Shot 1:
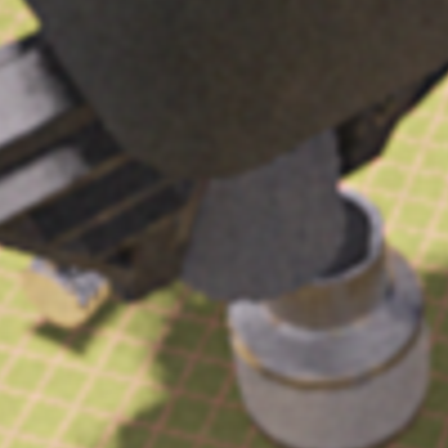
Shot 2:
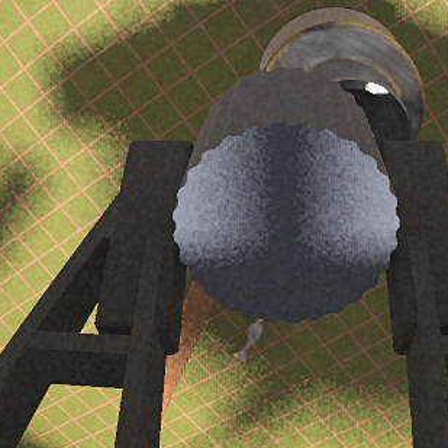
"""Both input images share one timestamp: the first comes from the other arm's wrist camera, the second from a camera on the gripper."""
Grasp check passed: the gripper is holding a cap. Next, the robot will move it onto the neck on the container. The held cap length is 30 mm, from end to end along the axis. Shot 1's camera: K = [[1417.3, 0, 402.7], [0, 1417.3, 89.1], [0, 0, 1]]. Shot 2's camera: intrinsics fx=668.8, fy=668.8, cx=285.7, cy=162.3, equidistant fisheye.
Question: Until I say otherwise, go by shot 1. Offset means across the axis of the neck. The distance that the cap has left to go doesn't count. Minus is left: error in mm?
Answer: -10.9 mm
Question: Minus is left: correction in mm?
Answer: 10.9 mm
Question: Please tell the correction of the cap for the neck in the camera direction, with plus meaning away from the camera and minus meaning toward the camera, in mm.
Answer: +5.5 mm
